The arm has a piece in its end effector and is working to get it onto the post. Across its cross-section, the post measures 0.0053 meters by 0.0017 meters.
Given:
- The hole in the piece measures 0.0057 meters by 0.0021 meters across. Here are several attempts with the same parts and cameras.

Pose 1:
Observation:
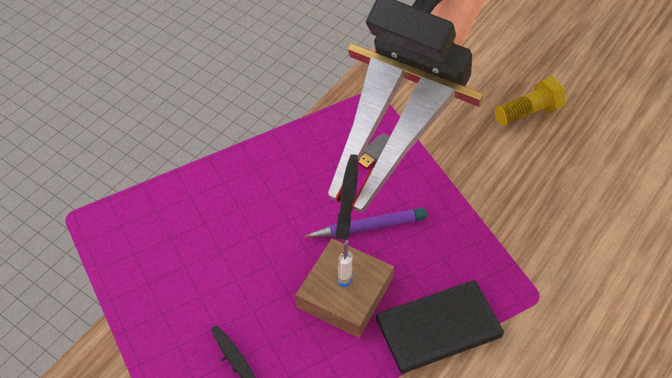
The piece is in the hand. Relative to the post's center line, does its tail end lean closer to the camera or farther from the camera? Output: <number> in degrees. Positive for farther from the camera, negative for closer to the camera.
10

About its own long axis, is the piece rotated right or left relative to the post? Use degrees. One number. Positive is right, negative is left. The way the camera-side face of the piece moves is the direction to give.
25

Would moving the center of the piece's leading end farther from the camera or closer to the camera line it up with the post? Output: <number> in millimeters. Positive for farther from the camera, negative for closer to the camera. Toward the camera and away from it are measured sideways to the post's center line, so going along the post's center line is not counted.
0
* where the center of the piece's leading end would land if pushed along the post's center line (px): (342, 242)

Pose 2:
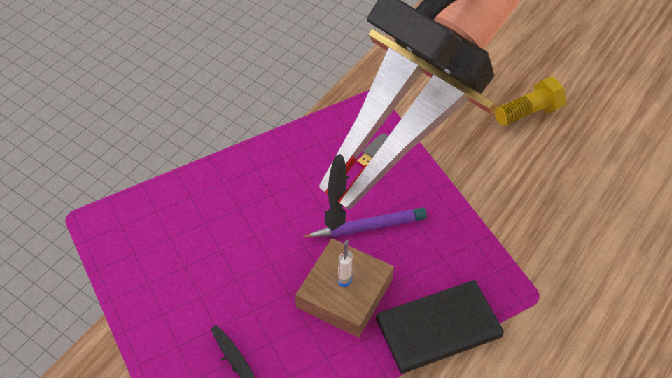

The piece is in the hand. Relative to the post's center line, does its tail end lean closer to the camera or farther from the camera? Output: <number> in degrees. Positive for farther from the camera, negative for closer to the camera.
1

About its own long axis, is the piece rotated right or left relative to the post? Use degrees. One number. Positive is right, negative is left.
-24

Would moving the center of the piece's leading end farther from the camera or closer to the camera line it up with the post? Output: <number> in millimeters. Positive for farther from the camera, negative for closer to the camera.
-5
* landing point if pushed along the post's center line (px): (334, 236)

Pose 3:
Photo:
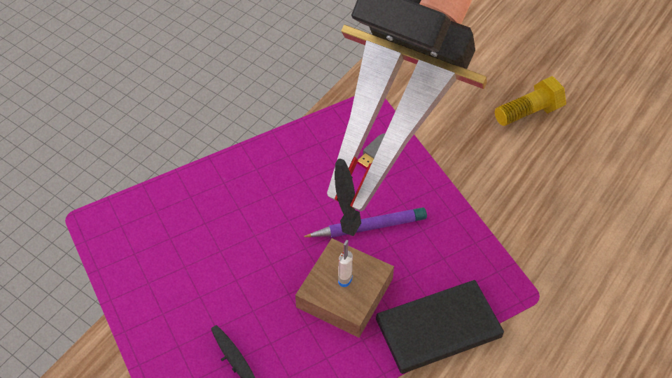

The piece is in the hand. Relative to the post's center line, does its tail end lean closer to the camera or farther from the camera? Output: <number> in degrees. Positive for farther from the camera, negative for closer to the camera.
0

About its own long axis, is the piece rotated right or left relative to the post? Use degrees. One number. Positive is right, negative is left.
0

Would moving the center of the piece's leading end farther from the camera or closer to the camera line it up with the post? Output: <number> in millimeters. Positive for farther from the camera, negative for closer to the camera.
6
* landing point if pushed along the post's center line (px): (351, 249)

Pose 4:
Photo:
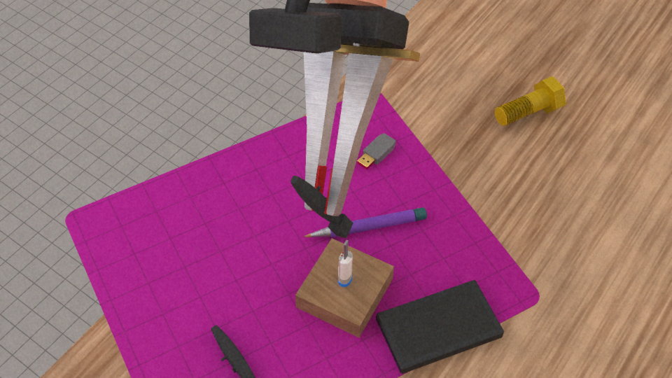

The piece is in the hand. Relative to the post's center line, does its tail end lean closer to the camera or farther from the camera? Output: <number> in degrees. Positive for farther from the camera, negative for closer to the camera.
-5

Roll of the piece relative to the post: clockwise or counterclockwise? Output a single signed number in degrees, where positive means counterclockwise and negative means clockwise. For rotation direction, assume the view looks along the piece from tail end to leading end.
0

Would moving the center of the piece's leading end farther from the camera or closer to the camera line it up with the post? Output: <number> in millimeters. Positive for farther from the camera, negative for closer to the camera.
2
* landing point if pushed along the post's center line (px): (344, 244)

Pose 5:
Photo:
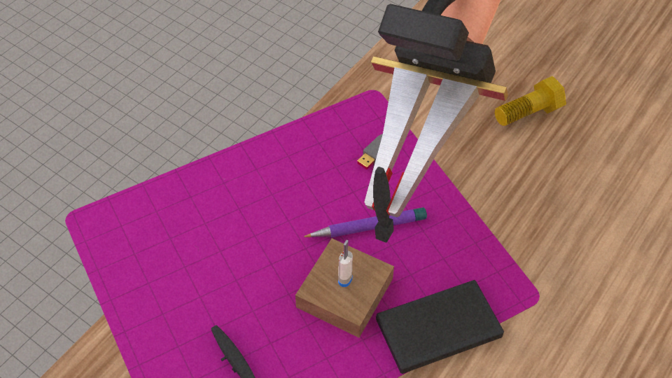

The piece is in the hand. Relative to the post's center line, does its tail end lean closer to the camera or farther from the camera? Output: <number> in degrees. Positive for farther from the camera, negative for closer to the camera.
2

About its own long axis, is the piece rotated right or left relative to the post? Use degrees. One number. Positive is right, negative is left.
0

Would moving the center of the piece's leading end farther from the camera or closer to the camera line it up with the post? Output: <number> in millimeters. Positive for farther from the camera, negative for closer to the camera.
-9
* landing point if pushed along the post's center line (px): (384, 235)

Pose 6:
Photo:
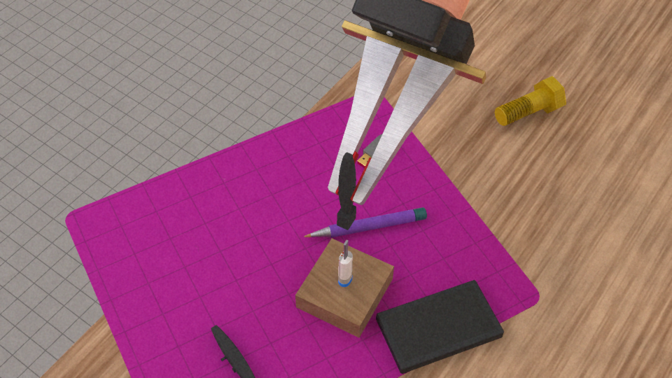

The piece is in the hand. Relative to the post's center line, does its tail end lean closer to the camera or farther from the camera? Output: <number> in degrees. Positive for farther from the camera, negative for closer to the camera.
0

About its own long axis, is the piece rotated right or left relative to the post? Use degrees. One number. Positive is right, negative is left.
0

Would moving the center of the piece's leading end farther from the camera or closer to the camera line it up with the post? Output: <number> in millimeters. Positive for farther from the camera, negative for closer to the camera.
0
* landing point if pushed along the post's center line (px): (346, 242)

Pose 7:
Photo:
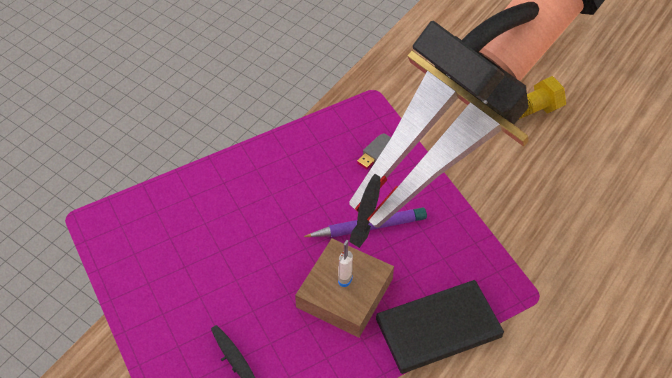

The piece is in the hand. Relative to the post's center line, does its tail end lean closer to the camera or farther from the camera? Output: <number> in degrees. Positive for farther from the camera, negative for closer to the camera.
1

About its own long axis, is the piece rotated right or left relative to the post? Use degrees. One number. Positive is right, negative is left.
-4

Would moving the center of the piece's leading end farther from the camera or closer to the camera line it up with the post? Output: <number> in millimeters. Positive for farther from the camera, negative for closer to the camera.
-3
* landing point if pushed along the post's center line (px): (358, 240)

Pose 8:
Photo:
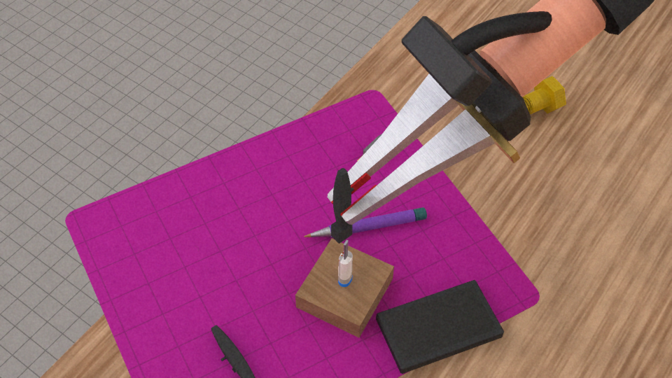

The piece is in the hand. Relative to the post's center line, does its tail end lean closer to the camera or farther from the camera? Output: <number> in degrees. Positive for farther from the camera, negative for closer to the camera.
0

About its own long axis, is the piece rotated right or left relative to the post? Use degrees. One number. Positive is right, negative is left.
-23

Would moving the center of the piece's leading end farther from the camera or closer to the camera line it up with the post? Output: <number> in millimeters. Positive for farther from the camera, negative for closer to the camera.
6
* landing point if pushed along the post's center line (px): (341, 248)
